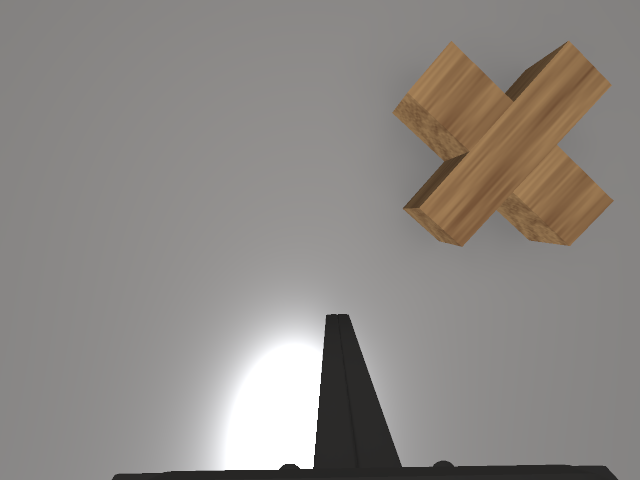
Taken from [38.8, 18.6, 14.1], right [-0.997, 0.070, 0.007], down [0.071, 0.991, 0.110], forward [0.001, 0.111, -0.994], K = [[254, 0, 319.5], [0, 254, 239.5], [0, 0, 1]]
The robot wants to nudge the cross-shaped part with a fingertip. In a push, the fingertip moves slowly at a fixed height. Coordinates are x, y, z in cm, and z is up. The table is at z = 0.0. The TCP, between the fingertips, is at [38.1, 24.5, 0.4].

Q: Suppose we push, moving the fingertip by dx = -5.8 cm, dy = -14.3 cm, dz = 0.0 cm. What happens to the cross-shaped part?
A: It slides, and turns clockwise by about 35° (seen from above).

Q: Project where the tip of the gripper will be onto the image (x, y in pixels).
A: [434, 35]

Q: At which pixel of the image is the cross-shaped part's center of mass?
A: [495, 153]
